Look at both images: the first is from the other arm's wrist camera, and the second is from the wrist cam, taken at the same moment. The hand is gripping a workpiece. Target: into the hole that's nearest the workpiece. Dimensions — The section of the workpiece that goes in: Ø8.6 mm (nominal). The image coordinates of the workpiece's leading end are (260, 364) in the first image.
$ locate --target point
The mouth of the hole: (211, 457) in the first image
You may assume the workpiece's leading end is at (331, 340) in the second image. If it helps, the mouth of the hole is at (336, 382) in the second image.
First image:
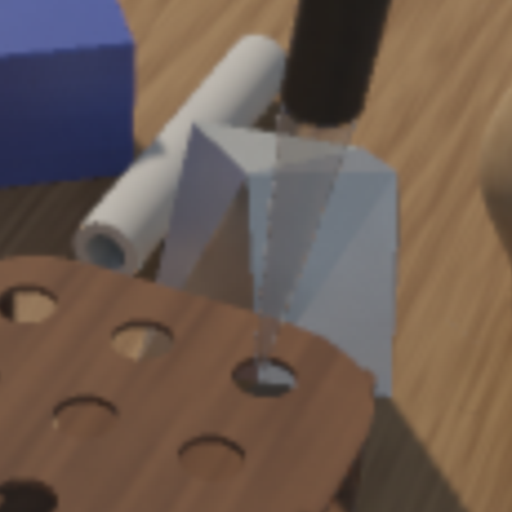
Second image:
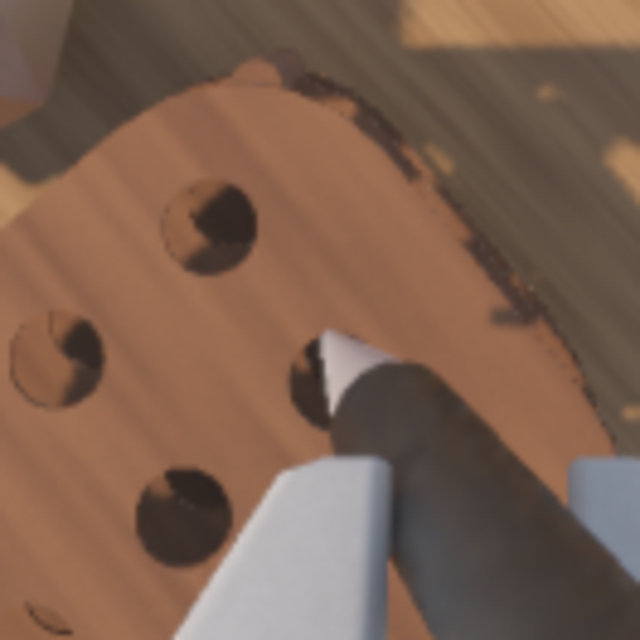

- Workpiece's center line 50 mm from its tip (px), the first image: (336, 36)
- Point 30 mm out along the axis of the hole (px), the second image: (321, 450)
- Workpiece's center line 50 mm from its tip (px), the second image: (414, 453)
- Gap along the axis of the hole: 14.0 mm
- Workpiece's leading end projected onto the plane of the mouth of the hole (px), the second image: (337, 316)
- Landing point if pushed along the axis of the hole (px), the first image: (252, 445)
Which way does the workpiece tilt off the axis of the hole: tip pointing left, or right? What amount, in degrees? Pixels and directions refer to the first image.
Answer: Left, 5 degrees
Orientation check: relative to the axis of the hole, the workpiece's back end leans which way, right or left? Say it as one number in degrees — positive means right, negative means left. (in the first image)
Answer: 5
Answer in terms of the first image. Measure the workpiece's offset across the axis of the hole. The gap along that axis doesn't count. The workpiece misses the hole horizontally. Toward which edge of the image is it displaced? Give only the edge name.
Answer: right
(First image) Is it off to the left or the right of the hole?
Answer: right
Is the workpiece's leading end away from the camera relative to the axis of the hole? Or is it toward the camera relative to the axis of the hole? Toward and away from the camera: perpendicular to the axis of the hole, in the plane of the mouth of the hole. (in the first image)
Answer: Away
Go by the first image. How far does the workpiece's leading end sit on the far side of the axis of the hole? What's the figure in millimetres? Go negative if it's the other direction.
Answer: 3.0
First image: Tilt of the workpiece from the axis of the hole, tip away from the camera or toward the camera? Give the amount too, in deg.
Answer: Away, 7 degrees
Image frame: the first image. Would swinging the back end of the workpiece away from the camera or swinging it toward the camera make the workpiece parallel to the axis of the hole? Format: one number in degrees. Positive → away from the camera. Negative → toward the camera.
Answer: 7
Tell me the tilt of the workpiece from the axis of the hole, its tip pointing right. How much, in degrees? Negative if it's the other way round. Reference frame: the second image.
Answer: -9
